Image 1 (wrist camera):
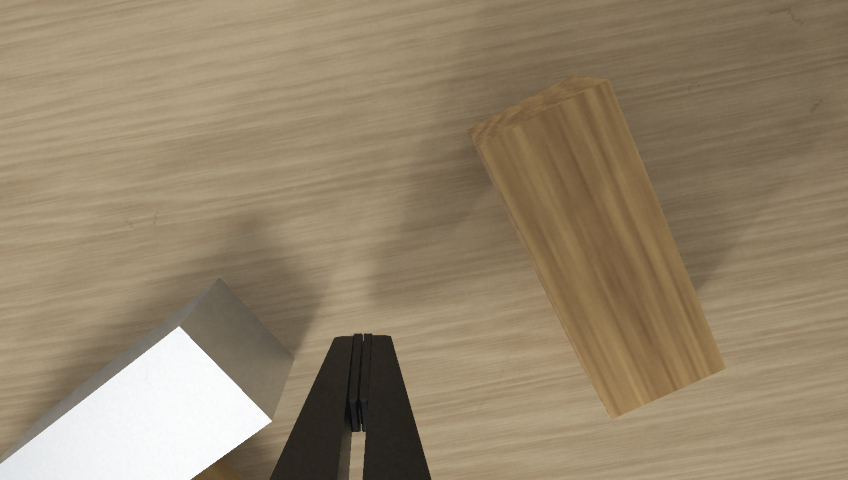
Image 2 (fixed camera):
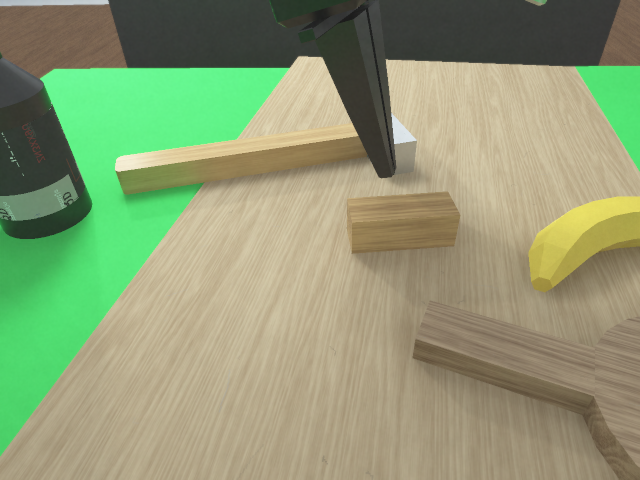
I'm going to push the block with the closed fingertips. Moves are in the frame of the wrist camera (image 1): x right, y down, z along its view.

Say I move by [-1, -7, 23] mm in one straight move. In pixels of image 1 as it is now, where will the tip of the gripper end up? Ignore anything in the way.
[371, 302]

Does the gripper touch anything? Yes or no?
Yes
